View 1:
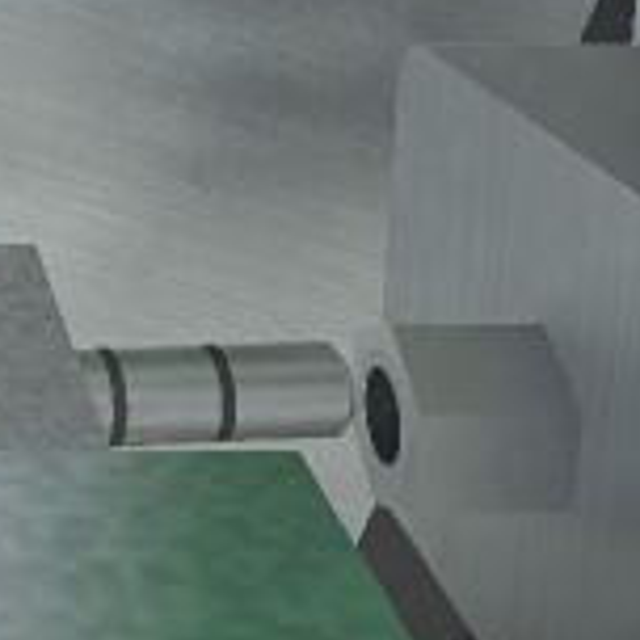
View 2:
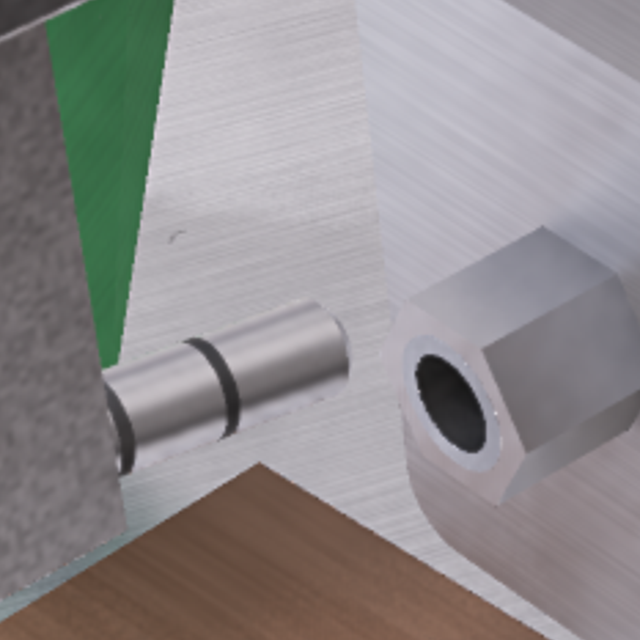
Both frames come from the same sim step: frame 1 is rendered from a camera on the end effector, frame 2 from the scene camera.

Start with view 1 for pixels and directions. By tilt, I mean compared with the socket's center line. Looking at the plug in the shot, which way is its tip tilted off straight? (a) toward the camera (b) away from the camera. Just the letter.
b

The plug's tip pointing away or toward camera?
away

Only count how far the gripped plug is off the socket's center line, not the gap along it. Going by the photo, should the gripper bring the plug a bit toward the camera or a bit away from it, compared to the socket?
A bit away from the camera, 6.6 mm.

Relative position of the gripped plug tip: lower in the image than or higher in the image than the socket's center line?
Higher

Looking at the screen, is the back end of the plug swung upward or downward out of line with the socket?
downward

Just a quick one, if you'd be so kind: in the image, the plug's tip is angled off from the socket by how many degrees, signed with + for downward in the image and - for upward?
-2.0°
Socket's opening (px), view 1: (382, 415)
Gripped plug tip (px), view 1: (340, 387)
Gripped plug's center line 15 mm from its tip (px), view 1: (132, 395)
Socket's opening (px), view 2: (451, 403)
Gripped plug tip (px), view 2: (330, 342)
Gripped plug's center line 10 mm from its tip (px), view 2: (195, 392)
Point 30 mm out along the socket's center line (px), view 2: (57, 623)
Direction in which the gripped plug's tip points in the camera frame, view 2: [0.70, -0.34, 0.62]
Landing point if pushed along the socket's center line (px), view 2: (395, 307)
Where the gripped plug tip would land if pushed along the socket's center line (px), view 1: (414, 387)

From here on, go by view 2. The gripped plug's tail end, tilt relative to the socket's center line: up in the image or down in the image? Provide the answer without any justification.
Up

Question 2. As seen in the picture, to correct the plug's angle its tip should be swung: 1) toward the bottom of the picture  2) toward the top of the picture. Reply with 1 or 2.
2
